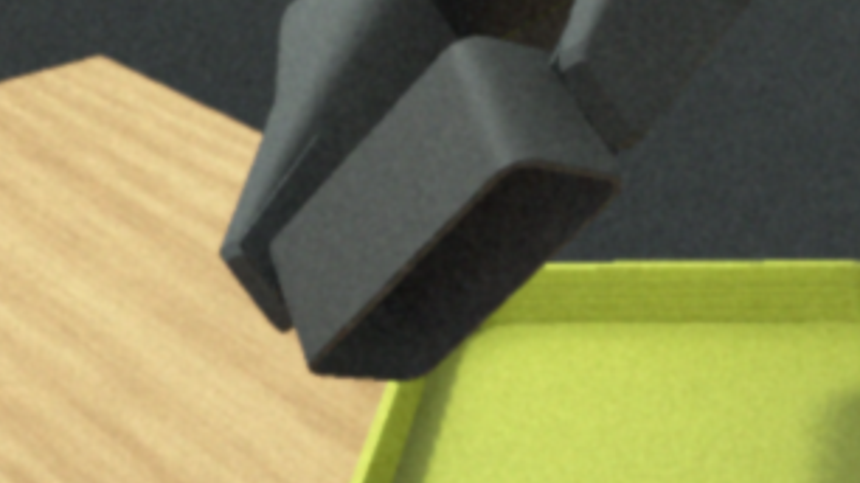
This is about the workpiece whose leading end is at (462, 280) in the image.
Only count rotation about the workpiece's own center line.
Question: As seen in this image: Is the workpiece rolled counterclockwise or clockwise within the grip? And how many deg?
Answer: counterclockwise, 17°
